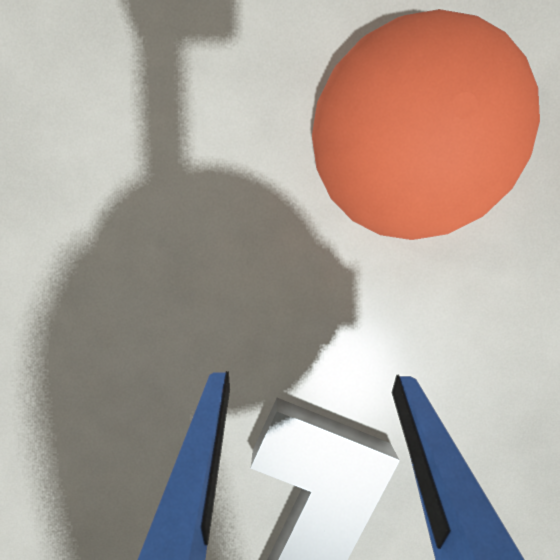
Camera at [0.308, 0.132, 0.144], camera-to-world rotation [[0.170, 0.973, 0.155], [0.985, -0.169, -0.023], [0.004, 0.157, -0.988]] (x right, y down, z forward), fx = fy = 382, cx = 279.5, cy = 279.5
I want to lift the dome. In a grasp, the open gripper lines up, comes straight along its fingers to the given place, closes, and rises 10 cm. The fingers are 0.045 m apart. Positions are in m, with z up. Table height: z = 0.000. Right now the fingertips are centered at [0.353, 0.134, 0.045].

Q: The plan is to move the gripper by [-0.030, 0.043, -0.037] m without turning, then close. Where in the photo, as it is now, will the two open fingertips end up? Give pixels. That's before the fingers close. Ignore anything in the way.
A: [346, 239] and [472, 242]

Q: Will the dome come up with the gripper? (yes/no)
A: no

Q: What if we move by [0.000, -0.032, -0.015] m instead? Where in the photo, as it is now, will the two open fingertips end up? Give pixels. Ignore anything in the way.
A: [137, 376] and [279, 378]

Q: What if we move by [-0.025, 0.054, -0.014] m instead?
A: [397, 252] and [548, 256]

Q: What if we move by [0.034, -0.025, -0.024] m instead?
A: [187, 454] and [315, 457]

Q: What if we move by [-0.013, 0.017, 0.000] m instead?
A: [282, 325] and [450, 328]

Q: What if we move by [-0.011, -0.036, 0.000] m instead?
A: [90, 365] and [256, 368]
